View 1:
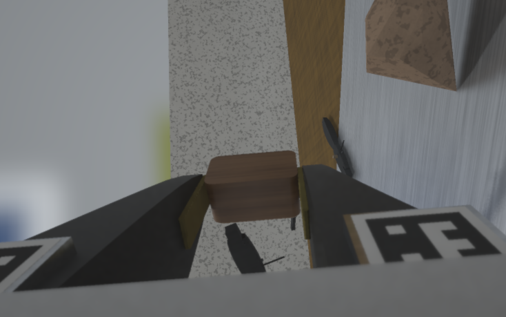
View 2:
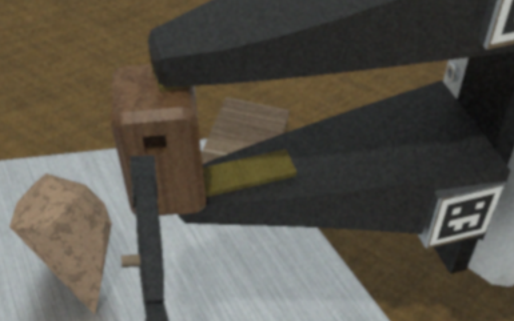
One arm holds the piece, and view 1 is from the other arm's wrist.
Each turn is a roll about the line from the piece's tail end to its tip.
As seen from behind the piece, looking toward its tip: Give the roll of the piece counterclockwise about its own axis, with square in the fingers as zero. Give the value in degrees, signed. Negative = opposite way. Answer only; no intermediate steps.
-10
